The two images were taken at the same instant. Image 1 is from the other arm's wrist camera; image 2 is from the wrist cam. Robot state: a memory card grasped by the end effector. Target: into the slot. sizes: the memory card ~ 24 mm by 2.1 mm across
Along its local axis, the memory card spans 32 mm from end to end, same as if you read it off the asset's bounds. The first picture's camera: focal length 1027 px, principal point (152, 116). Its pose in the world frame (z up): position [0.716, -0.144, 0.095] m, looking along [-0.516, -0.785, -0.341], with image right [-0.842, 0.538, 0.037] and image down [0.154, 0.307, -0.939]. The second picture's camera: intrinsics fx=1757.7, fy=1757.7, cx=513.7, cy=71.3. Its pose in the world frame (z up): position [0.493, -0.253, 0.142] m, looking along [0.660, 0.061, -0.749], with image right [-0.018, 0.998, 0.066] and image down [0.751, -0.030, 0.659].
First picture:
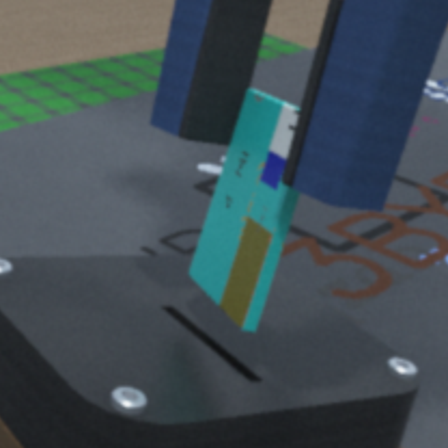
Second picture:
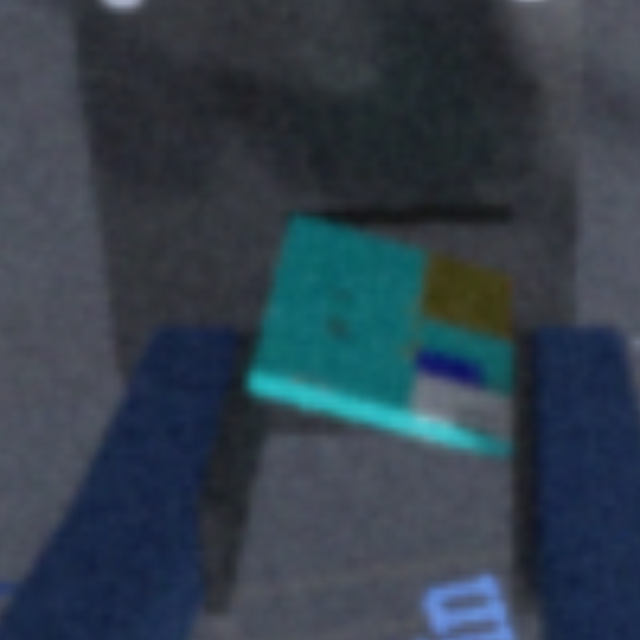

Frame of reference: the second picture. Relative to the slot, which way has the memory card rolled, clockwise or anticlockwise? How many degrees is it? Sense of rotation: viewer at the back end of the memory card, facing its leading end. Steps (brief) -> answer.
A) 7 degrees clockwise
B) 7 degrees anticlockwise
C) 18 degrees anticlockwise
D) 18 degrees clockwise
Across its leading end, its midline runs from (289, 220) to (508, 282)
Matched to the slot, that would run from (285, 252) to (513, 250)
So it's rolled about 18° clockwise
Answer: D
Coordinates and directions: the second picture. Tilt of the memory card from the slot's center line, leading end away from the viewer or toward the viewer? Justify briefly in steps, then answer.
Leading end at (399, 251)
30 mm back along its center line: (382, 404)
If it were straight, that would be at (403, 438)
The difference has a component of 32.3 px toward the viewer
At about 8.79 px/mm, that's 32.3 / 8.79 = 3.7 mm
Its back end leans asin(3.7 / 30) = 7° that way, so its leading end points away from the viewer
Answer: Away
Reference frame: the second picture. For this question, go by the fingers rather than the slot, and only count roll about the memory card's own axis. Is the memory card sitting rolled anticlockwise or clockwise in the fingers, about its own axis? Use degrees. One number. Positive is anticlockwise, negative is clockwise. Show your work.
Across its leading end, its midline runs from (289, 220) to (508, 282)
Square in the fingers, that would run from (285, 252) to (513, 251)
So it's rolled about 18° clockwise
Answer: -18
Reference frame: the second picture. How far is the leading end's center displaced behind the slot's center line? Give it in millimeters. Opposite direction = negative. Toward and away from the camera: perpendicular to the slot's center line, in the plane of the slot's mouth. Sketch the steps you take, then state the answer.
The second picture: leading end at (399, 251), slot at (398, 216)
The first picture: leading end at (219, 302), slot at (209, 341)
Let g be the gap along the axis, d the offset away from the second picture's camera, and s the offset to the right in the second picture
s ≈ 0.0 mm
In the second picture it looks 3.7 mm out along the axis: 0.54 g + 0.84 d = 3.7
In the first picture it looks 6.1 mm out along the axis: 0.92 g - 0.27 d - 0.3 s = 6.1
Solving: g = 6.7 mm, d = 0.1 mm
Answer: 0.1
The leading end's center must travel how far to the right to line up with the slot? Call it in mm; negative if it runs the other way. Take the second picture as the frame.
0.0
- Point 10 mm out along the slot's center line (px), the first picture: (224, 282)
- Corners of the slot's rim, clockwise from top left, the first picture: (159, 306), (171, 305), (264, 381), (251, 382)
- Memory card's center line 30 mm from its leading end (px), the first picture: (279, 115)
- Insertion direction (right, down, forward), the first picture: [-0.23, 0.95, 0.21]
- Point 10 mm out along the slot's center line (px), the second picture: (399, 269)
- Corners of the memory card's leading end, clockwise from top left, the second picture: (291, 212), (511, 273), (505, 290), (286, 229)
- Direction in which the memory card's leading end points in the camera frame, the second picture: [-0.01, -0.36, 0.93]
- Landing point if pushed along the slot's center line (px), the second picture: (398, 217)
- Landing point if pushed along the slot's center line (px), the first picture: (208, 341)
